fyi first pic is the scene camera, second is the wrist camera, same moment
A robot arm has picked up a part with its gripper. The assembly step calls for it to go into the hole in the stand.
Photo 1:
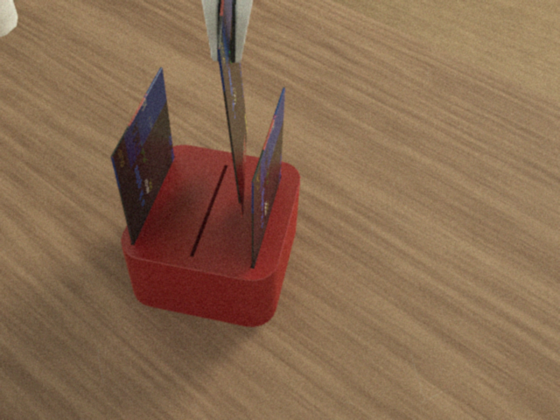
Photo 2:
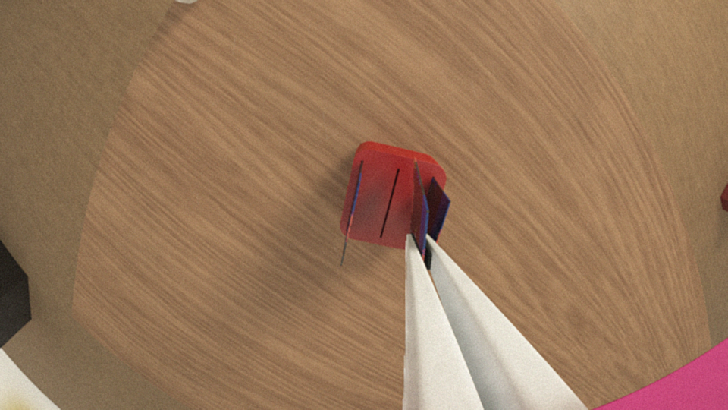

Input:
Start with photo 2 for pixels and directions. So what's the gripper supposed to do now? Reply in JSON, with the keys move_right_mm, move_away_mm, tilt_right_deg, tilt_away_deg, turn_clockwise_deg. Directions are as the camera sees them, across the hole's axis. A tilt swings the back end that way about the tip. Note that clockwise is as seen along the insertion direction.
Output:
{"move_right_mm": -17.4, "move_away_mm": 6.1, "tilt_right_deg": 5, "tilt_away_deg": -1, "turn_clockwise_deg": 12}
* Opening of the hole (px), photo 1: (210, 207)
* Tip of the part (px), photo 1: (244, 170)
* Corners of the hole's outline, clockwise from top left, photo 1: (224, 165), (227, 166), (193, 255), (189, 255)
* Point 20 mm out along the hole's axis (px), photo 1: (207, 176)
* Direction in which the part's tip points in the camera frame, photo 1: [0.04, 0.61, 0.79]
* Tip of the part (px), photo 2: (412, 196)
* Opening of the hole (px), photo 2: (389, 204)
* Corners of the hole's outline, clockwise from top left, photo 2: (397, 169), (399, 169), (381, 237), (379, 236)
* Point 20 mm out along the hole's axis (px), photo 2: (391, 214)
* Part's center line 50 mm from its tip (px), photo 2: (417, 230)
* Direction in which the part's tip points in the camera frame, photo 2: [0.11, -0.38, 0.92]
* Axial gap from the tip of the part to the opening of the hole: 13.3 mm
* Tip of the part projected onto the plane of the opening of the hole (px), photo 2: (410, 190)
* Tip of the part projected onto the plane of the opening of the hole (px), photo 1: (244, 190)
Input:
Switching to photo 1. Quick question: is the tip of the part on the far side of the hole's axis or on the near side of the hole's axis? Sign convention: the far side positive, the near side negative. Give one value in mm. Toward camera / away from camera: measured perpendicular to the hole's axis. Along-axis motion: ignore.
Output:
9.5
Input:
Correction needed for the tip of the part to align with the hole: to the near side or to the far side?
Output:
Near side
